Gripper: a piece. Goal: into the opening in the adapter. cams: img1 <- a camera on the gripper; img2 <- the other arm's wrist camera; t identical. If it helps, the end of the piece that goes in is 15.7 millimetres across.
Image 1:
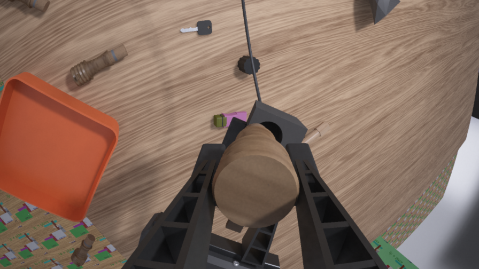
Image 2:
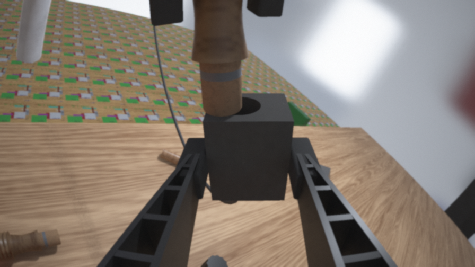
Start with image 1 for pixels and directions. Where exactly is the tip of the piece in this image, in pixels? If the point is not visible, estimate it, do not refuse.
(255,136)
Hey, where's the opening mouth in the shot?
(267,136)
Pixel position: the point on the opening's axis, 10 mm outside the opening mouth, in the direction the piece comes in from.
(268,140)
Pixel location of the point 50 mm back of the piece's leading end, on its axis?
(255,166)
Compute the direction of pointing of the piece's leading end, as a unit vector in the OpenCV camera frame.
[0.05, -0.22, 0.97]
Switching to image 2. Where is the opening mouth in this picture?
(239,105)
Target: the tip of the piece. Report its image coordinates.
(222,107)
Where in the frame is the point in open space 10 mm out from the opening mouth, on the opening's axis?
(238,82)
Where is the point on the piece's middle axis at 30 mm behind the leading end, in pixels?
(218,33)
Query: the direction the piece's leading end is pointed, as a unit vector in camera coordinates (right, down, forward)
[0.02, 0.86, 0.51]
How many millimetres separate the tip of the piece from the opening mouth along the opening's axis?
0.2 mm
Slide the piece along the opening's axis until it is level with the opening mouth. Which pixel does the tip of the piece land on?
(222,108)
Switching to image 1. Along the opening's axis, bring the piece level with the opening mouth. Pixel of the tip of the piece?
(255,136)
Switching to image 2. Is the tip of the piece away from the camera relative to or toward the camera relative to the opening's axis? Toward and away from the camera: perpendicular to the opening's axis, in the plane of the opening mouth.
toward
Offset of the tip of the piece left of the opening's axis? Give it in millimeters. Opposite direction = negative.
+6.8
